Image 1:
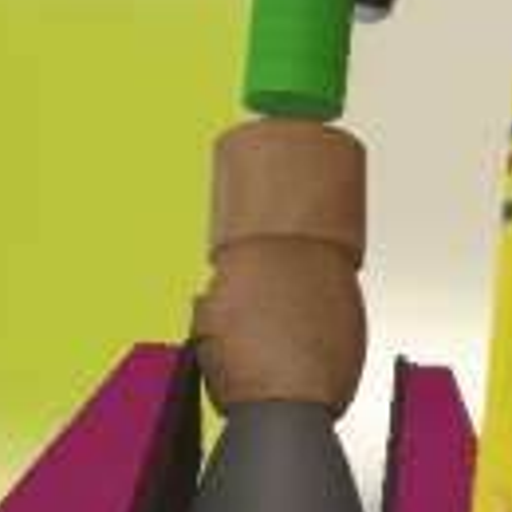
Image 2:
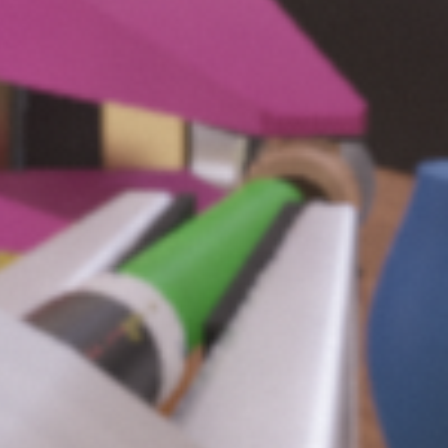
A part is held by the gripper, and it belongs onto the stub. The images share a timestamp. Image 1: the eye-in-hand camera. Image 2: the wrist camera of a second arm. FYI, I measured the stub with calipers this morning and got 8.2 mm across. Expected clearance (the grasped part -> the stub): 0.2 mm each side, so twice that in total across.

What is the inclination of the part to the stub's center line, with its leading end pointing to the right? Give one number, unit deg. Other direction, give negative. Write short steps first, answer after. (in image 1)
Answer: Leading end at (290, 148)
20 mm back along its center line: (281, 388)
If it were straight, that would be at (265, 393)
The difference has a component of 15.5 px to the right
At about 13.05 px/mm, that's 15.5 / 13.05 = 1.2 mm
Its rear end leans asin(1.2 / 20) = 3° that way, so its leading end points to the left
So: -3
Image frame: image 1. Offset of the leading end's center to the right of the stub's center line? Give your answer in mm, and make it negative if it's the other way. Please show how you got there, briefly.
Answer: Leading end at (290, 148), stub at (292, 107)
Gap along the axis ≈ 2.9 mm
Pushed straight on, it lands at (293, 114)
Its miss has a component of 1.7 px to the right
Scale that way ≈ 12.53 px/mm
Offset = 1.7 / 12.53 = 0.1 mm
So: +0.1
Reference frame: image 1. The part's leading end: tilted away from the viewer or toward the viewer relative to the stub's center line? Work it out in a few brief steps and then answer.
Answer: If it were straight, the part would be seen about 74° from end-on
It's seen about 66° from end-on
Its rear end leans 74 - 66 = 8° toward the viewer, so its leading end points away from the viewer
So: away
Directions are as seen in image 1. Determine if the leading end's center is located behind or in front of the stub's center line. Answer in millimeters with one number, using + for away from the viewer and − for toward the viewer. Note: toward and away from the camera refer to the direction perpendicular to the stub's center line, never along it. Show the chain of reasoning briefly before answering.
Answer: Image 1: leading end at (290, 148), stub at (292, 107)
Image 2: leading end at (292, 216), stub at (268, 220)
Let g be the gap along the axis, d the offset away from image 1's camera, and s the offset to the right in image 1
s ≈ 0.1 mm
In image 1 it looks 3.3 mm out along the axis: 0.95 g + 0.3 d = 3.3
In image 2 it looks 2.1 mm out along the axis: 0.26 g + 0.78 d - 0.56 s = 2.1
Solving: g = 2.9 mm, d = 1.8 mm
So: +1.8
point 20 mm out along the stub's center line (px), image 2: (305, 190)
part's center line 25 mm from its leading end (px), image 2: (305, 195)
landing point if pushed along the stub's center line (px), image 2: (286, 220)
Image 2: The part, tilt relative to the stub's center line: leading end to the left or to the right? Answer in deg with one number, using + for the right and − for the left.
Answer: +7
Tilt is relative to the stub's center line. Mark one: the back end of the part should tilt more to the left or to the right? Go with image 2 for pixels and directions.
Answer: right
